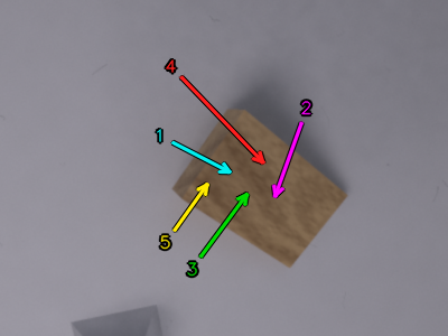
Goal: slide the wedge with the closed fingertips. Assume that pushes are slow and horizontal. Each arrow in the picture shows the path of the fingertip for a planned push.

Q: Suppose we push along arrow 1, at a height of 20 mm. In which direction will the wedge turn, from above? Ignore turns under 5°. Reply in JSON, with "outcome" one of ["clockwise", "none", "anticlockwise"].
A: {"outcome": "none"}
